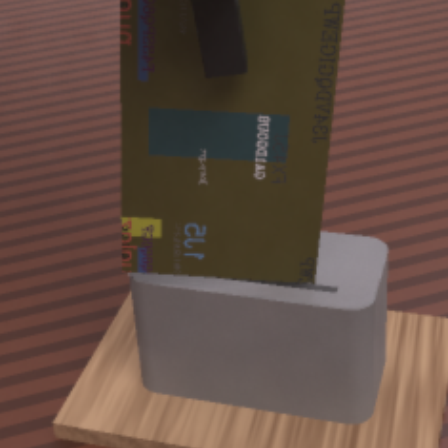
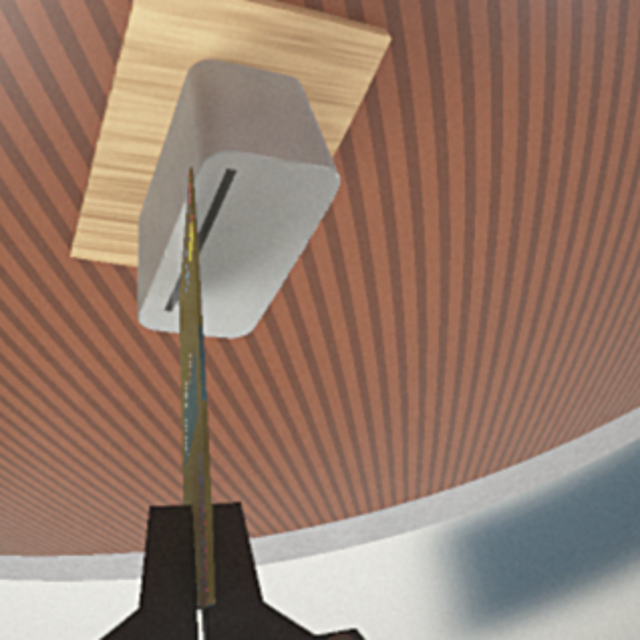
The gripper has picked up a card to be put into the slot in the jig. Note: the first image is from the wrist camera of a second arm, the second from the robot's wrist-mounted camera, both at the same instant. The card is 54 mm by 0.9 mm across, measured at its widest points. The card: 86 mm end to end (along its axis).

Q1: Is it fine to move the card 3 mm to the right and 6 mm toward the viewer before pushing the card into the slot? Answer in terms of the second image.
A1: Not yet. That move goes the wrong way. Tilt the card's rear end 6 degrees toward the viewer, pivoting on its tip. Twist it 14 degrees clockwise, as seen from its rear end. Shift the card 3 mm to the right and 6 mm away from the viewer. Then guide it straight in.
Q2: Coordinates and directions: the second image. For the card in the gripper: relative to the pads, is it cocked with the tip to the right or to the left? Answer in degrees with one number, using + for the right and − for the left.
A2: 1
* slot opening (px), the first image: (239, 277)
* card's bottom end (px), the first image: (218, 277)
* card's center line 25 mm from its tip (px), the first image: (221, 202)
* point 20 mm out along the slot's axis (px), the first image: (236, 218)
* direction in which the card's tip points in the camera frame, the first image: [-0.03, 0.86, 0.51]
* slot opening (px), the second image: (196, 249)
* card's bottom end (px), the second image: (185, 242)
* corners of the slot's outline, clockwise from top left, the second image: (226, 168), (237, 170), (172, 312), (163, 310)
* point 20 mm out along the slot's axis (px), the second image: (202, 311)
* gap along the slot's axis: 3 mm
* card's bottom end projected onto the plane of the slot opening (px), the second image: (184, 234)
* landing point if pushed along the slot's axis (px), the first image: (218, 285)
